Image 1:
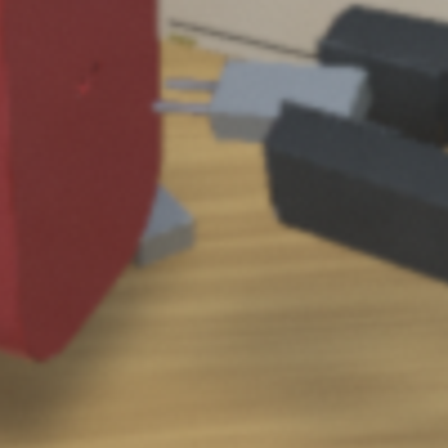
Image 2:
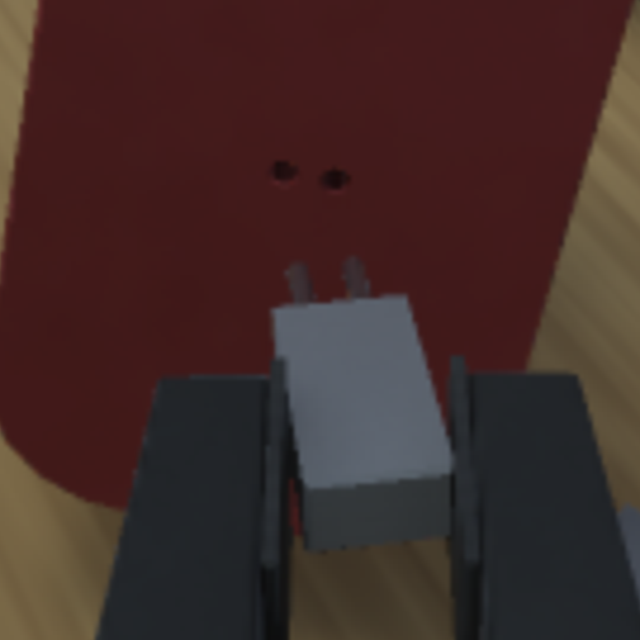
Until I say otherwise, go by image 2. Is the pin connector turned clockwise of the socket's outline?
No.
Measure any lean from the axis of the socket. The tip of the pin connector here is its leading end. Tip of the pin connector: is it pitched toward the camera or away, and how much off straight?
Away, 6°
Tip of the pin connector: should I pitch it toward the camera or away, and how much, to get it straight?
Toward, 6°
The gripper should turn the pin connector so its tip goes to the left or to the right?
So the tip goes to the right.
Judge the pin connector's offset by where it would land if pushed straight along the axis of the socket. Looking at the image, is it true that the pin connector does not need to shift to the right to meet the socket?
Yes
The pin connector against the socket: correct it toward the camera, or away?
toward the camera
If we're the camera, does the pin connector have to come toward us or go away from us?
toward us
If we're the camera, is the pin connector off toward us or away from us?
away from us
